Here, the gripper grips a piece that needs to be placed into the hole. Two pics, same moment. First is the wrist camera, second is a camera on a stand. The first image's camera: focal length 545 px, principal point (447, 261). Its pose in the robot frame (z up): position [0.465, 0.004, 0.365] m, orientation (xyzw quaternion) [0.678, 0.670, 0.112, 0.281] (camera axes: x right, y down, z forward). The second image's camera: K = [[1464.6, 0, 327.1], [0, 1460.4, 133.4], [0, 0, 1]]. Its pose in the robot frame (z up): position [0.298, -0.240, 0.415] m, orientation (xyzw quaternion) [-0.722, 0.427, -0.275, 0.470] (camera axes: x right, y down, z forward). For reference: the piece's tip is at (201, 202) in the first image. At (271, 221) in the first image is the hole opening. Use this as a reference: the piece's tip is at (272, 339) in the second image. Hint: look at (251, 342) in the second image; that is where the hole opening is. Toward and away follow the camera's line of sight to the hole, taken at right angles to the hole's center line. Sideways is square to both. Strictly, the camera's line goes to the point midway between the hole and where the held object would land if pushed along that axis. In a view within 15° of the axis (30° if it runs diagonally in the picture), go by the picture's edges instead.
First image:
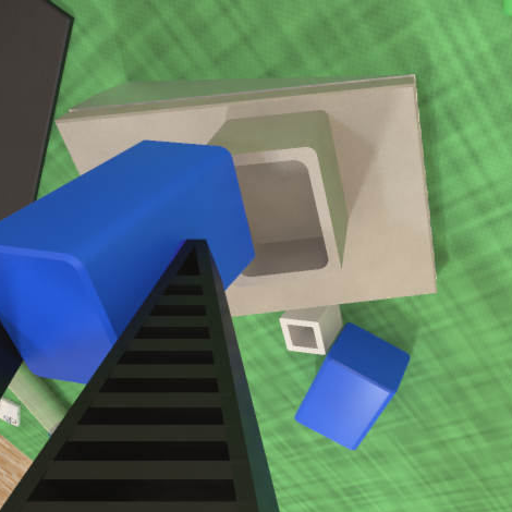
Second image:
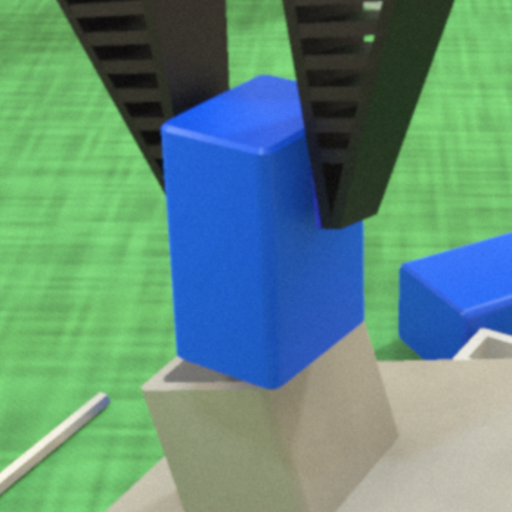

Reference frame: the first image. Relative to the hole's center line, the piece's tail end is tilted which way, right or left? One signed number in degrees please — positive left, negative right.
12.5
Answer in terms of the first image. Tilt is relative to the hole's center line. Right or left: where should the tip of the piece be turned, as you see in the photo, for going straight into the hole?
left
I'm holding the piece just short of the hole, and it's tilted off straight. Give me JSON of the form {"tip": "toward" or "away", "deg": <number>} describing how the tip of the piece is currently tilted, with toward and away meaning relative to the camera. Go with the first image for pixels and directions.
{"tip": "toward", "deg": 11.5}
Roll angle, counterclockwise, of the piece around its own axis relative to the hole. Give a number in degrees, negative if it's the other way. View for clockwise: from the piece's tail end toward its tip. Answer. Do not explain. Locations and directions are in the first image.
-4.5
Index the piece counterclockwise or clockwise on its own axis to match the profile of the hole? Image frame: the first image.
Counterclockwise
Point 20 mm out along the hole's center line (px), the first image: (257, 256)
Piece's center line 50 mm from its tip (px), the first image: (62, 314)
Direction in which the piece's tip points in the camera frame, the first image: [0.20, -0.55, 0.81]
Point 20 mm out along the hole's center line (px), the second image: (225, 262)
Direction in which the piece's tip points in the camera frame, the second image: [0.02, 0.92, 0.38]
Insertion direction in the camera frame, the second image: [0.28, 0.93, 0.25]
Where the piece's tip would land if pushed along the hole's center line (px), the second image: (280, 365)
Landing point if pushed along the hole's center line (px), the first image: (207, 192)
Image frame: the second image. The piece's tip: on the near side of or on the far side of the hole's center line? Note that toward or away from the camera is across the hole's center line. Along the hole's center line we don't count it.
Near side
